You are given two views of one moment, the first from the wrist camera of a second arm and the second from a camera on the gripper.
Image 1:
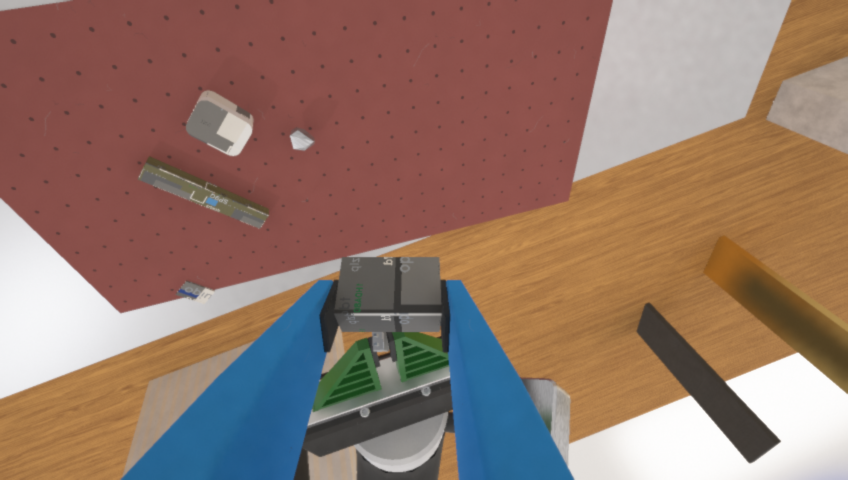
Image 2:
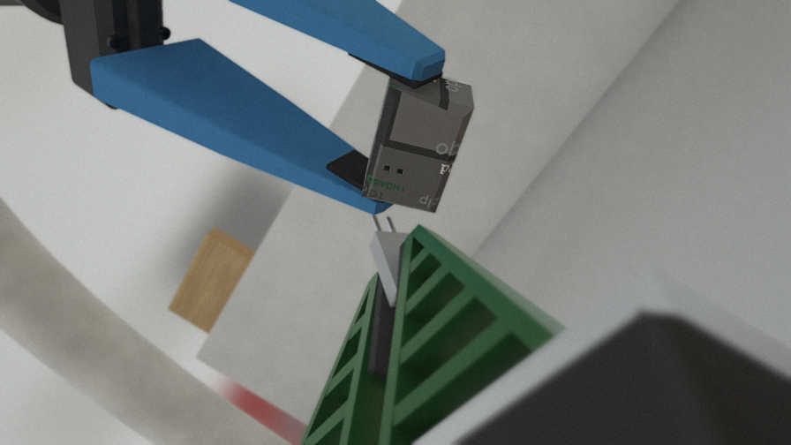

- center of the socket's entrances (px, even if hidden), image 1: (379, 317)
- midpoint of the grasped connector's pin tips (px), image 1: (375, 339)
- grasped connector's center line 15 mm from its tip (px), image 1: (380, 341)
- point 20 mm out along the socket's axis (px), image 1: (383, 338)
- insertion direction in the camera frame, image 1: [0.00, -0.57, -0.82]
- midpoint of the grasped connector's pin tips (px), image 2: (380, 217)
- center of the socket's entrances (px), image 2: (393, 170)
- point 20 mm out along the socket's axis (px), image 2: (388, 218)
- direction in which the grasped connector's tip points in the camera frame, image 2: [-0.27, -0.63, 0.73]
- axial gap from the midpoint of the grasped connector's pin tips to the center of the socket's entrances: 0.0168 m
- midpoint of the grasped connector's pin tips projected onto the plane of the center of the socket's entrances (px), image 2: (385, 177)
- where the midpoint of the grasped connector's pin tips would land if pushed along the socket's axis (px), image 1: (370, 321)

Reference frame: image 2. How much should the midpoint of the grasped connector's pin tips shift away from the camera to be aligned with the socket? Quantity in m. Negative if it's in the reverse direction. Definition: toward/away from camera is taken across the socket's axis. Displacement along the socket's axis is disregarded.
-0.0026

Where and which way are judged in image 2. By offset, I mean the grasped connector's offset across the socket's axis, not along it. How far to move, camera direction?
2.6 mm toward the camera.

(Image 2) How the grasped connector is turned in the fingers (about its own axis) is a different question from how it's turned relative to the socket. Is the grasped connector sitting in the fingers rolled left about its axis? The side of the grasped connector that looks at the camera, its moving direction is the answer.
yes

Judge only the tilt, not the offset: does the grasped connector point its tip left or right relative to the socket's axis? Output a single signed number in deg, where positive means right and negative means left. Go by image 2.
-19

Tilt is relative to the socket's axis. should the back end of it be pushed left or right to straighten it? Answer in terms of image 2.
left

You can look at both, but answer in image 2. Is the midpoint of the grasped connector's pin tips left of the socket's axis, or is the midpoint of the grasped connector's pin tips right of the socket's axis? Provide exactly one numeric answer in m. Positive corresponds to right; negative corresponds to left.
-0.0019

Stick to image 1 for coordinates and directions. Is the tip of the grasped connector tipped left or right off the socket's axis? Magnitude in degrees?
left, 7°

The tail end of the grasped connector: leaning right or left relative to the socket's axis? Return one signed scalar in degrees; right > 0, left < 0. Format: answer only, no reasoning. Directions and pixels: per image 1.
7

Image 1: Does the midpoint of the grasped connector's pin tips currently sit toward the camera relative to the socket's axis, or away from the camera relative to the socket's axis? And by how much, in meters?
toward, 0.0007 m

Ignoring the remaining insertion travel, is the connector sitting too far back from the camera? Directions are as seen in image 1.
No.
